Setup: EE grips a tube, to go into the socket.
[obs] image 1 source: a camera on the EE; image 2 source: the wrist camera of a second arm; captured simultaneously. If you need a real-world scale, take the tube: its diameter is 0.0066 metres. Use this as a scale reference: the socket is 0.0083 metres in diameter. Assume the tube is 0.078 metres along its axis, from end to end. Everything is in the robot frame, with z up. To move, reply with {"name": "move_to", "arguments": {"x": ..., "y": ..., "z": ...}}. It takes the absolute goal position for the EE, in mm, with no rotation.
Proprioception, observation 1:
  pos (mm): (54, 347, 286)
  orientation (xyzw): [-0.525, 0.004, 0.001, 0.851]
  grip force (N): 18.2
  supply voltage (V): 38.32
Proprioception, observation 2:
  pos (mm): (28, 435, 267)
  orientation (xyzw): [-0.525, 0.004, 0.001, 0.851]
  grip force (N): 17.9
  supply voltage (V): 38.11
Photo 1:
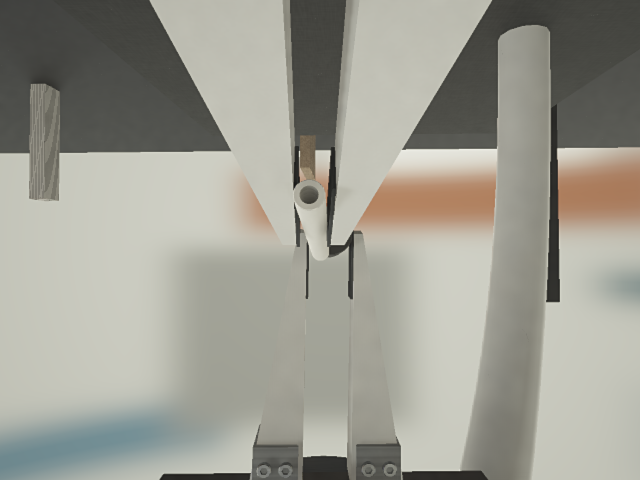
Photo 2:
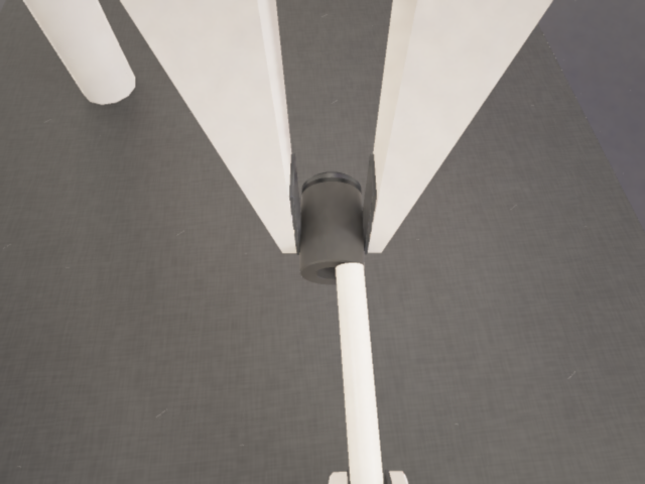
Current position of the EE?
(28, 435, 267)
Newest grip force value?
17.9 N
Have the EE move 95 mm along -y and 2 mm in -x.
{"name": "move_to", "arguments": {"x": 26, "y": 340, "z": 267}}
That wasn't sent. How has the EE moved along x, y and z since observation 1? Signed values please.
(-26, 88, -19)
